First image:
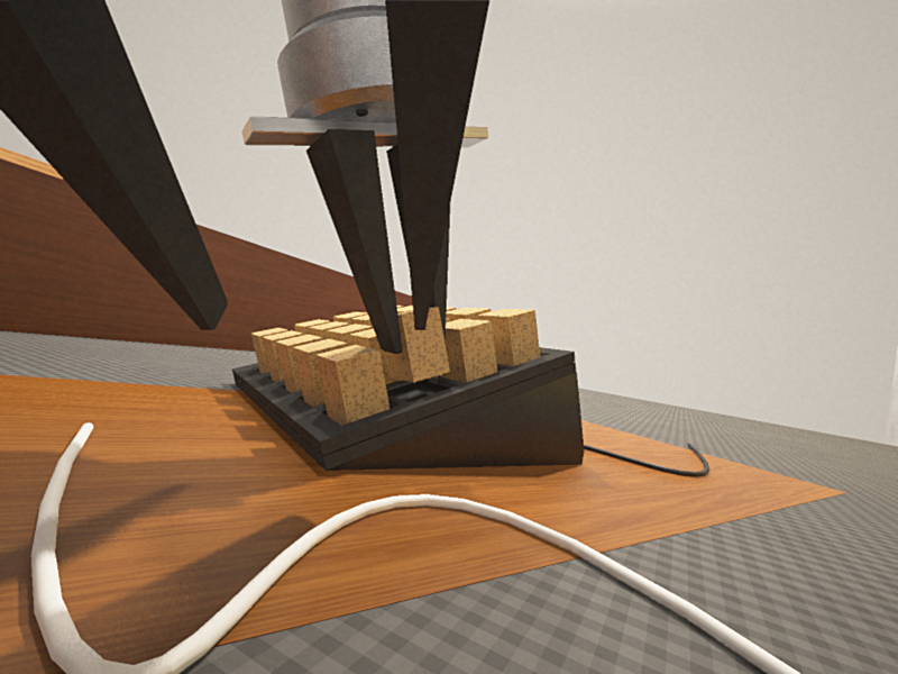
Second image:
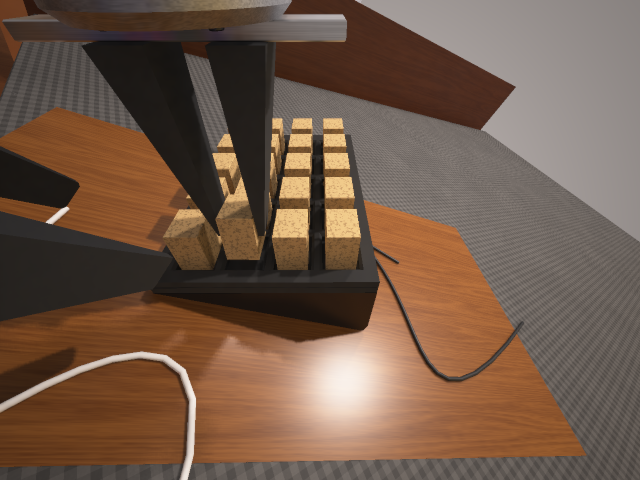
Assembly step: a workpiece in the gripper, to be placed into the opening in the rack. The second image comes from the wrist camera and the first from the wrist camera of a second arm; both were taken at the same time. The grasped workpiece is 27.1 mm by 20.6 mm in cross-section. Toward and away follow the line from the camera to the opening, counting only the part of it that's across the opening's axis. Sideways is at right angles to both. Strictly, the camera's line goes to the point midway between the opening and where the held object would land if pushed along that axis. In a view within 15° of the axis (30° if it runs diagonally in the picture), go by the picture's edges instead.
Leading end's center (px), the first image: (418, 375)
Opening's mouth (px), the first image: (416, 387)
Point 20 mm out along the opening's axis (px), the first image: (410, 349)
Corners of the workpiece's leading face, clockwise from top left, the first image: (389, 379), (422, 369), (450, 372), (414, 382)
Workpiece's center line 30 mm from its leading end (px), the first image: (408, 317)
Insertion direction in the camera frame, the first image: [0.14, 0.97, 0.18]
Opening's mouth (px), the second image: (247, 250)
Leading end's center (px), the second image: (247, 246)
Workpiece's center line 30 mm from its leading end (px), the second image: (240, 209)
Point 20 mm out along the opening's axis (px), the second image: (241, 229)
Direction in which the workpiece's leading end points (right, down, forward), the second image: [-0.02, 0.76, 0.65]
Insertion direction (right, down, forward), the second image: [0.00, 0.70, 0.72]
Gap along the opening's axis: 5.9 mm
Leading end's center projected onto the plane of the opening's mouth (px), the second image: (249, 251)
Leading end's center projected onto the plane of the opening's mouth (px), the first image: (420, 386)

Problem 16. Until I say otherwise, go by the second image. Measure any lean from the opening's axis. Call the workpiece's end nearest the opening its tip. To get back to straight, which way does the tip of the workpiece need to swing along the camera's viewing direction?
Away from the camera

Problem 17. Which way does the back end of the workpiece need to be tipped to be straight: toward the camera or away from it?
The back end needs to be tipped toward the camera.

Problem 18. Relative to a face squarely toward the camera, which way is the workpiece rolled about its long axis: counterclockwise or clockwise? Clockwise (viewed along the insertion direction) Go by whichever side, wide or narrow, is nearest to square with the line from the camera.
Clockwise

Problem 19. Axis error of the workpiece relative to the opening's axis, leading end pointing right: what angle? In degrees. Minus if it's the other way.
-3.2

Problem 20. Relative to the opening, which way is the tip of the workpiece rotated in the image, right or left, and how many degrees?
Left, 3.2 degrees

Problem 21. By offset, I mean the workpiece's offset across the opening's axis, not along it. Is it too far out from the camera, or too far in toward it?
Too far in toward the camera, 2.0 mm.

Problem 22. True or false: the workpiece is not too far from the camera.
True
